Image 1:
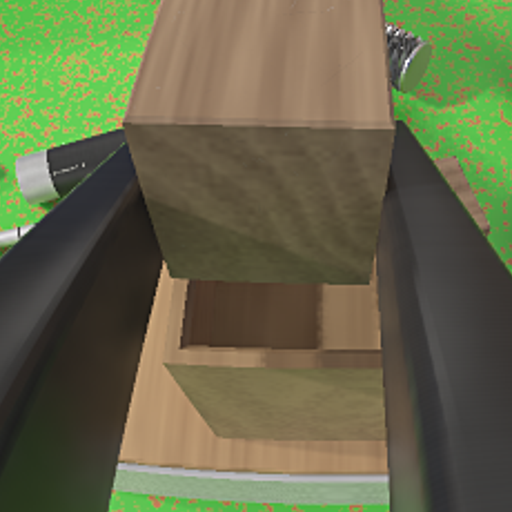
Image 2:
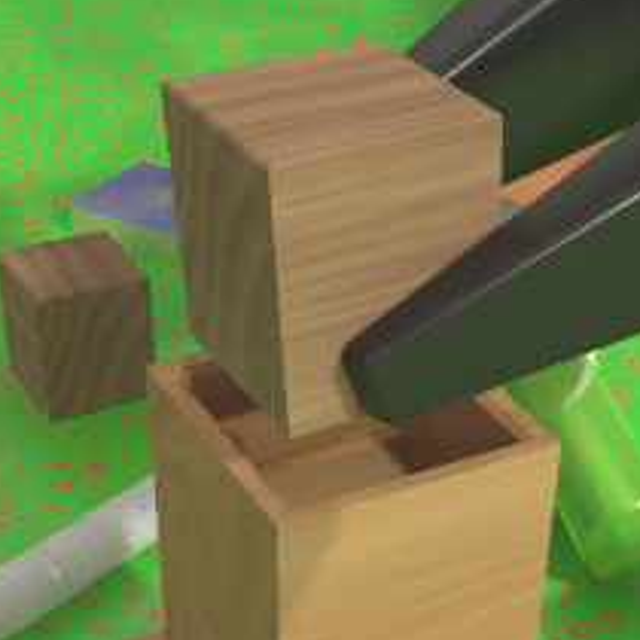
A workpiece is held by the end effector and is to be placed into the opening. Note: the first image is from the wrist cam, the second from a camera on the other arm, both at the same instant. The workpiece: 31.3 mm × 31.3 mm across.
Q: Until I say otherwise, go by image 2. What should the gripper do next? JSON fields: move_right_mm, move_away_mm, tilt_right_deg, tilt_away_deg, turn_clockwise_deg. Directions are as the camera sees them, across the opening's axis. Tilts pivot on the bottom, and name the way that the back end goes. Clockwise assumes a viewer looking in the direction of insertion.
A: {"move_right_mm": 1.2, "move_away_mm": 4.9, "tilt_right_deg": 3, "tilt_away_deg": -1, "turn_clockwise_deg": 0}
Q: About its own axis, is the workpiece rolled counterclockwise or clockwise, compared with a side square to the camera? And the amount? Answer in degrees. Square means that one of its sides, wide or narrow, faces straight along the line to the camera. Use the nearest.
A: 26 deg counterclockwise
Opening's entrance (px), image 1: [298, 252]
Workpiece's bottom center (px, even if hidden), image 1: [274, 204]
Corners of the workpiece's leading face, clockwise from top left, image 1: [199, 136], [360, 140], [365, 283], [175, 277]
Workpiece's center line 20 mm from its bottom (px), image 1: [270, 124]
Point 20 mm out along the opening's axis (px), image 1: [292, 189]
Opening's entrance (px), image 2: [348, 403]
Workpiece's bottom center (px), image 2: [341, 357]
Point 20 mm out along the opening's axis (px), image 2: [351, 279]
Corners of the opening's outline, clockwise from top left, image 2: [180, 372], [397, 319], [523, 436], [291, 503]
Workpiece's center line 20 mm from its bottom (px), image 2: [334, 223]
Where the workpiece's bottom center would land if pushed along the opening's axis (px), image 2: [340, 421]
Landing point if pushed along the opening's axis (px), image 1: [278, 235]
